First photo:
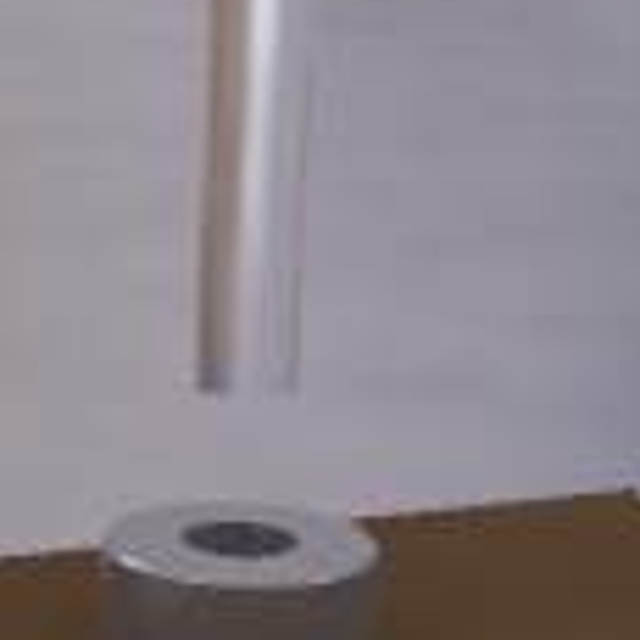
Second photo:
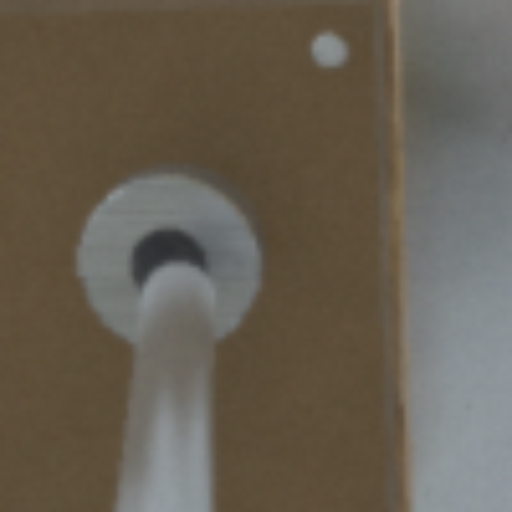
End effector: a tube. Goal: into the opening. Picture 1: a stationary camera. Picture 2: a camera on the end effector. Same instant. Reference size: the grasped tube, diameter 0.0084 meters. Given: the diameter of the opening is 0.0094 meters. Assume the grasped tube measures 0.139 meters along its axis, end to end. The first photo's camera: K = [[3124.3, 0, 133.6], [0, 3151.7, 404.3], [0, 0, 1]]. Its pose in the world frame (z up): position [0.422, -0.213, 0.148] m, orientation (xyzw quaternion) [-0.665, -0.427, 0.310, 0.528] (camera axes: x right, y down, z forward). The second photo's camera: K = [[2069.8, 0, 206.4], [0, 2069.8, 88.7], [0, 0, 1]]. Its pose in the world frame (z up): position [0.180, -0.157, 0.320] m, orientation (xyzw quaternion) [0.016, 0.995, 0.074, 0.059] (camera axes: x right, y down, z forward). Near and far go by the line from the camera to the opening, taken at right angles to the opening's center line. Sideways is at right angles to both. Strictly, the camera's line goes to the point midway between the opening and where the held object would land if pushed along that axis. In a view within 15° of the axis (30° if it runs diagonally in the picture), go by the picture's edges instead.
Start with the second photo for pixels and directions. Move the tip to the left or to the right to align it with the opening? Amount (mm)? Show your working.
Tip at [178, 297], opening at [168, 265]
Gap along the axis ≈ 11.3 mm
Pushed straight in, it lands at [190, 274]
Its miss has a component of 23.9 px to the right
Scale that way ≈ 8.24 px/mm
Offset = 23.9 / 8.24 = 2.9 mm
Final answer: left, 2.9 mm
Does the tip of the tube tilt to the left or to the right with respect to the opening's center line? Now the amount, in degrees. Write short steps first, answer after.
Tip at [178, 297]
50 mm back along its center line: [167, 462]
If it were straight, that would be at [109, 432]
The difference has a component of 65.3 px to the right
At about 10.84 px/mm, that's 65.3 / 10.84 = 6.0 mm
Its tail end leans asin(6.0 / 50) = 7° that way, so its tip points to the left
Final answer: left, 7 degrees
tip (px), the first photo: [244, 389]
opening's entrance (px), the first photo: [240, 539]
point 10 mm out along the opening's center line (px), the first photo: [246, 415]
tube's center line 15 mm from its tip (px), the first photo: [253, 198]
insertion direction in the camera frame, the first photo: [-0.04, 0.97, 0.25]
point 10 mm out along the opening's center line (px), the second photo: [157, 285]
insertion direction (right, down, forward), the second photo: [0.11, -0.15, 0.98]
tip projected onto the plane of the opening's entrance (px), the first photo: [237, 528]
